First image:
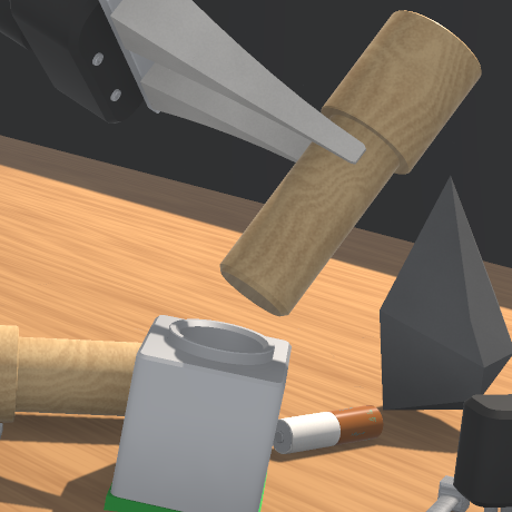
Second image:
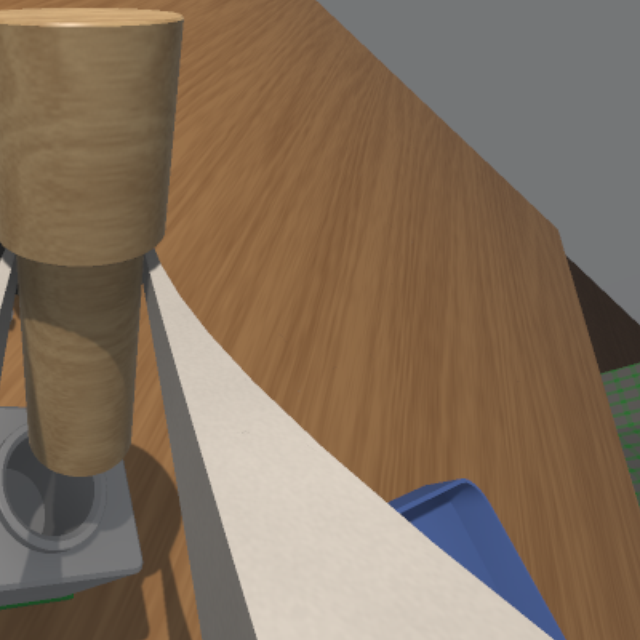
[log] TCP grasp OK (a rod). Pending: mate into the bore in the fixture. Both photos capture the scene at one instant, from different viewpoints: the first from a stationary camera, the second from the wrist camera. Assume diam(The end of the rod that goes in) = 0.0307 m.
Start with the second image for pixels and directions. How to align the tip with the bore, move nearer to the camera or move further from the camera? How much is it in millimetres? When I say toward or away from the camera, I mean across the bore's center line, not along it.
nearer, 4.6 mm
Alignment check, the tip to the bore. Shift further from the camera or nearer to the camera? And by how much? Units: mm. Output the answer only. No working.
nearer, 4.6 mm
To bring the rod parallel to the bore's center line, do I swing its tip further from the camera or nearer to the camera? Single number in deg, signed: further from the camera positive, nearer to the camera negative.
-8
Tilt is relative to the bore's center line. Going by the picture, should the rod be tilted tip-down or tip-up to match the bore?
tip-up
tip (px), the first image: (250, 293)
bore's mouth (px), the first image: (222, 335)
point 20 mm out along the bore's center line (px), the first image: (232, 283)
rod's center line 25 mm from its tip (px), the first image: (291, 239)
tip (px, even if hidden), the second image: (80, 437)
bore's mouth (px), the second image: (53, 480)
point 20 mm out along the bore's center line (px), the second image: (83, 459)
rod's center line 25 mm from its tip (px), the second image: (80, 373)
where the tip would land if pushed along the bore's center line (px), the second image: (54, 456)
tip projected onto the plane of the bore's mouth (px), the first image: (241, 340)
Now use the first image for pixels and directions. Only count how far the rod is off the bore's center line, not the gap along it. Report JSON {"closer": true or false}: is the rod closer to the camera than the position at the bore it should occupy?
{"closer": true}
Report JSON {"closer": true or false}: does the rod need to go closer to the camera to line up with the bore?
{"closer": false}
